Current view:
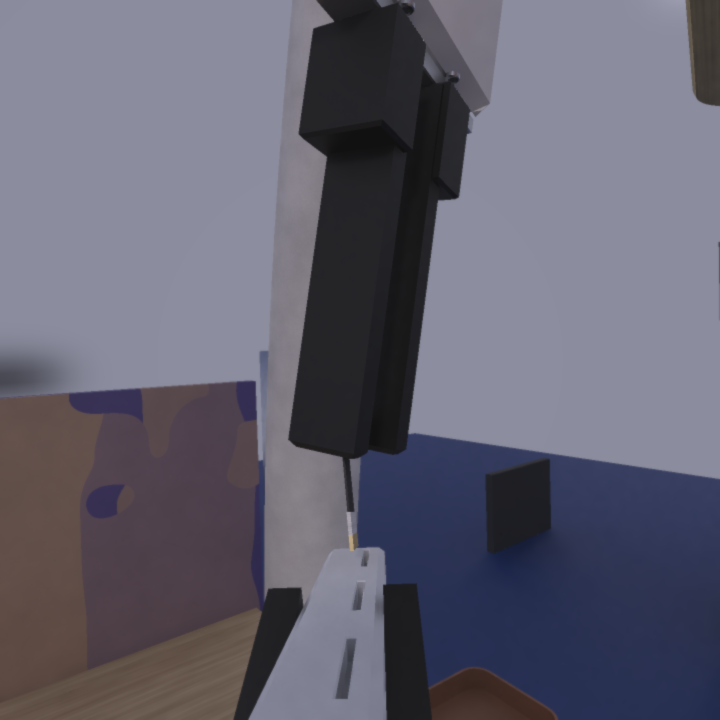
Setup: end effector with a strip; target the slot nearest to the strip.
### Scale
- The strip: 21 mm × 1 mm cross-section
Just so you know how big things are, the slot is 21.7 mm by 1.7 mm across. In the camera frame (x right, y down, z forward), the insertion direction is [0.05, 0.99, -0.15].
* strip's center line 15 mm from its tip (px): (349, 494)
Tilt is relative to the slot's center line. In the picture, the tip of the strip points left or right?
right
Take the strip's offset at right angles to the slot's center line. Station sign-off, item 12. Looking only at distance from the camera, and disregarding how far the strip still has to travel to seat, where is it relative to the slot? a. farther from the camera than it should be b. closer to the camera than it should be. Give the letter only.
b
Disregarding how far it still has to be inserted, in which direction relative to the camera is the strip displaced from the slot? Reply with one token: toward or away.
toward
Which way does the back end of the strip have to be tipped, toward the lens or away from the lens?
Toward the lens
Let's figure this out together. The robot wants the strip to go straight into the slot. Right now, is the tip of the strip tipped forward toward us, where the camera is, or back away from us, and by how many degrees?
Forward toward us, 8 degrees.
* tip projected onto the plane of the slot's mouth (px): (354, 559)
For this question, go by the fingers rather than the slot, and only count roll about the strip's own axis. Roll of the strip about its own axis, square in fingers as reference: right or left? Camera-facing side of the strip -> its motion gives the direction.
right
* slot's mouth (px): (365, 557)
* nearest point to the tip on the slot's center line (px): (364, 546)
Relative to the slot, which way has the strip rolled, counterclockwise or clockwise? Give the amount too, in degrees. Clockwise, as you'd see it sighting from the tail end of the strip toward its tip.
0 degrees
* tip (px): (354, 548)
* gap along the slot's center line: 3.1 mm
